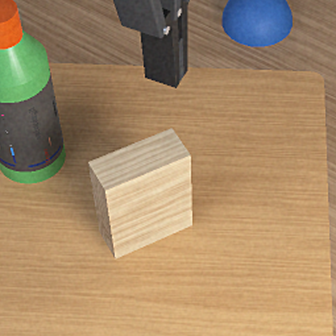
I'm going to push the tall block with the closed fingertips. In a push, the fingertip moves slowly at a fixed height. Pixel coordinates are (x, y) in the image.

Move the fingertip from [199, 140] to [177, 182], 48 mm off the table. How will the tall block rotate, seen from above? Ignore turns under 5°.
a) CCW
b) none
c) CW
c
